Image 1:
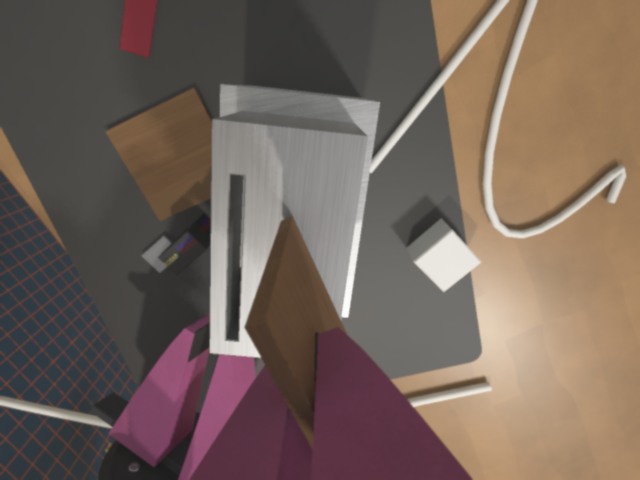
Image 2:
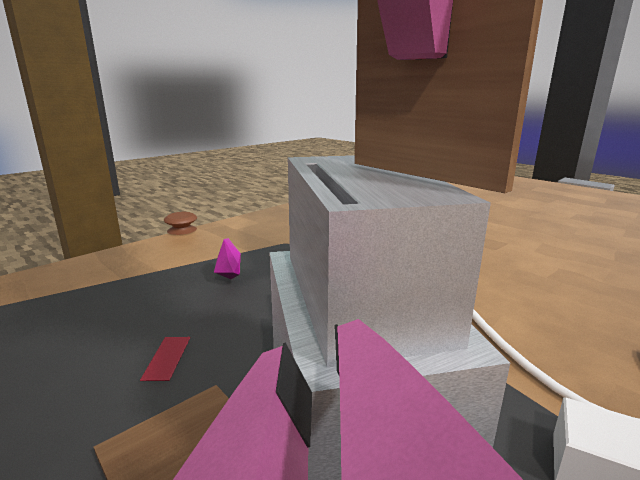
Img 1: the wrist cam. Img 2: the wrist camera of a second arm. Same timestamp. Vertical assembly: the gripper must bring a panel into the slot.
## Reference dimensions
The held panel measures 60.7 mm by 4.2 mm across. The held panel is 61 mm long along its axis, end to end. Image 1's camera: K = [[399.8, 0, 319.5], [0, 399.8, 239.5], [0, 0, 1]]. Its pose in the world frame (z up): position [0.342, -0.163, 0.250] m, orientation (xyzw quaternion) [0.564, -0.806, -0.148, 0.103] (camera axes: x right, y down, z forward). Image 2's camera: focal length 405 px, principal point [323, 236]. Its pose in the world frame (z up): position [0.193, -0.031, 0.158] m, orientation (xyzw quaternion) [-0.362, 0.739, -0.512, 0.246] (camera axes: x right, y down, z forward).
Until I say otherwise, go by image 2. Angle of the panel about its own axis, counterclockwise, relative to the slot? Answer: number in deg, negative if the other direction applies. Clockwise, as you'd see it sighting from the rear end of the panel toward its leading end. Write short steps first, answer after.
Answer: Across its leading end, its midline runs from [358, 163] to [508, 192]
Matched to the slot, that would run from [389, 159] to [469, 199]
So it's rolled about 29° counterclockwise
So: 29
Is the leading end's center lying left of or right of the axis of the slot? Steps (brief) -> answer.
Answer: Leading end at [421, 175], slot at [327, 179]
Gap along the axis ≈ 1.8 mm
Pushed straight in, it lands at [421, 180]
Its miss has a component of 93.4 px right
Scale that way ≈ 2.93 px/mm
Offset = 93.4 / 2.93 = 31.9 mm
So: right
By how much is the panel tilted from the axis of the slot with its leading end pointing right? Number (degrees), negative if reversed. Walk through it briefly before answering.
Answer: Leading end at [421, 175]
30 mm back along its center line: [429, 81]
If it were straight, that would be at [430, 81]
The difference has a component of 1.4 px left
At about 3.25 px/mm, that's 1.4 / 3.25 = 0.4 mm
Its rear end leans asin(0.4 / 30) = 1° that way, so its leading end points right
So: 1
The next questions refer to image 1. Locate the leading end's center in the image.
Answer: [323, 296]
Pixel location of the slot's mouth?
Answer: [234, 264]
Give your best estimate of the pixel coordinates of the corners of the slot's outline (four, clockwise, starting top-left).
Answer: [229, 174], [244, 175], [238, 341], [225, 340]
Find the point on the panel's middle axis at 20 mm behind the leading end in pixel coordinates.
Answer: [322, 328]
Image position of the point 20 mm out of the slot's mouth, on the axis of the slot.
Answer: [220, 292]
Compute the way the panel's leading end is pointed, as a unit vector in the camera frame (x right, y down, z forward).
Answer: [0.02, -0.35, 0.93]
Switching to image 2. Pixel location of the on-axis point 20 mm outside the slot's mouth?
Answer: [328, 119]
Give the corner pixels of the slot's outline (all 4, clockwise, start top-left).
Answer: [306, 163], [316, 163], [359, 203], [343, 204]
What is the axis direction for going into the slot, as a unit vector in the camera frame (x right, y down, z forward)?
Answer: [-0.01, 0.94, 0.35]
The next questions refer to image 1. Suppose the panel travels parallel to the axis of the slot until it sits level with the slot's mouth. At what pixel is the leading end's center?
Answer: [323, 293]
